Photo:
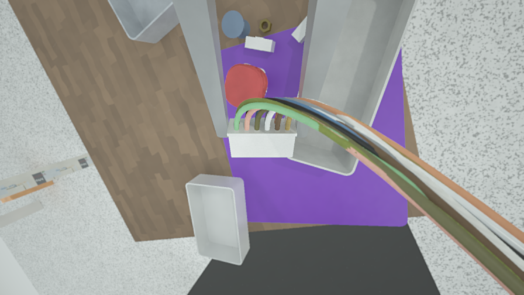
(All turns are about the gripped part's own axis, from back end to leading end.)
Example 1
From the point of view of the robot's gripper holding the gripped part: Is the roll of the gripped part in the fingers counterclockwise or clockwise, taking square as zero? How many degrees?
0.0°

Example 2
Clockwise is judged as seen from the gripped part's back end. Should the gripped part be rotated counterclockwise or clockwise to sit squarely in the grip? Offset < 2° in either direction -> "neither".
neither
